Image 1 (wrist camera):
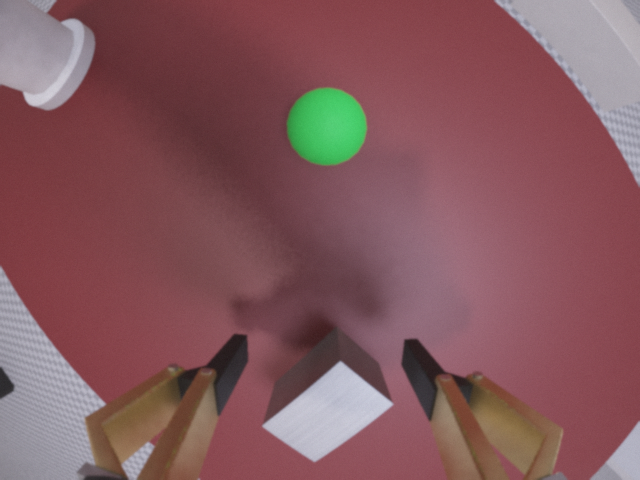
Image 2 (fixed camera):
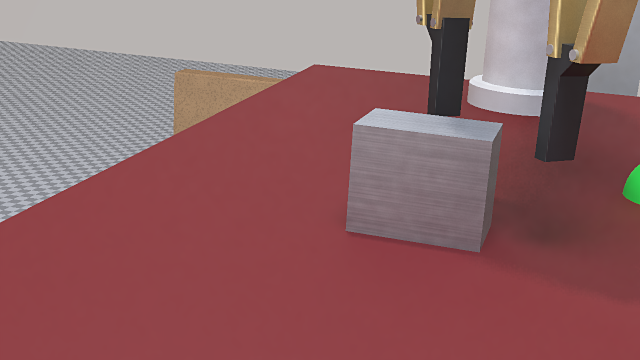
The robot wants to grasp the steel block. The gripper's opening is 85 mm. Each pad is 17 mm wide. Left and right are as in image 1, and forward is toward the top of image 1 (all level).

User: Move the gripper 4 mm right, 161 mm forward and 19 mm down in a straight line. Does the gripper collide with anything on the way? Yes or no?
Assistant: No
